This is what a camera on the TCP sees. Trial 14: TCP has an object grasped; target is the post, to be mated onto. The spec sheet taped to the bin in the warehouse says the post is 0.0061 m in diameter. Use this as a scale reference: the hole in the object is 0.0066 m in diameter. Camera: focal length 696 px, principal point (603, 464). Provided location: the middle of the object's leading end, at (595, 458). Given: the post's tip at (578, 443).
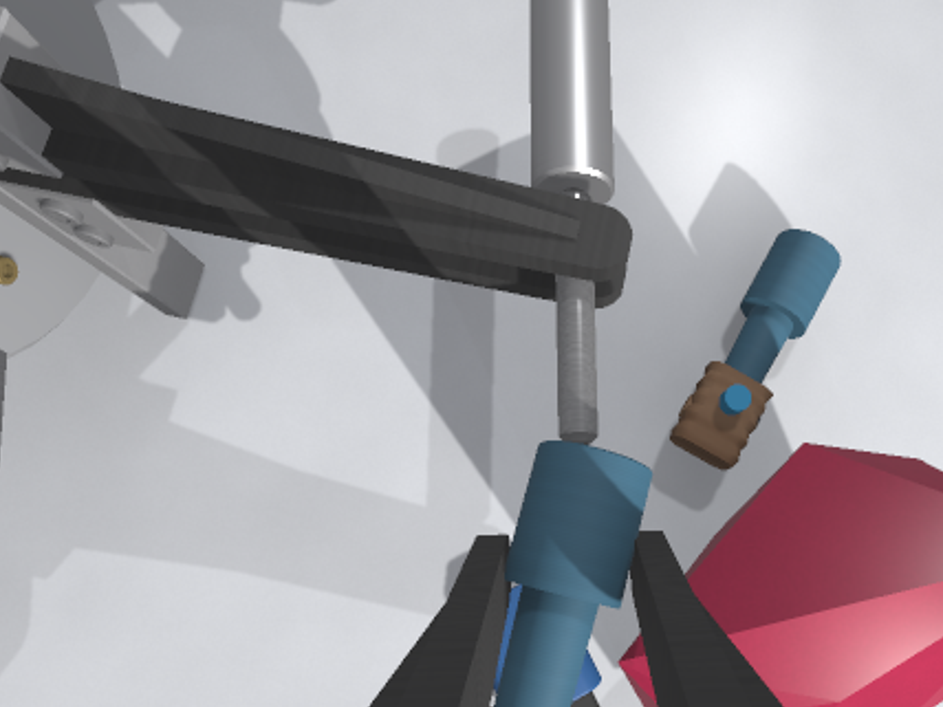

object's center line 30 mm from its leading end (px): (544, 657)
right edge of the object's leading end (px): (653, 472)
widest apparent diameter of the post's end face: 24 px
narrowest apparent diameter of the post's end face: 5 px
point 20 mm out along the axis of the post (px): (581, 576)
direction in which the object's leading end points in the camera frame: [0.24, -0.95, 0.18]
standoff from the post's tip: 2.5 mm
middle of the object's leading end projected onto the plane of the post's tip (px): (595, 442)

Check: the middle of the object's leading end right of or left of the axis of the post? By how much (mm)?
right, 2.6 mm

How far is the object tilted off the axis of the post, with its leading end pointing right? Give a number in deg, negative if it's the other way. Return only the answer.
15.6

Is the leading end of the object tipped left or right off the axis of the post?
right
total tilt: 15.6°
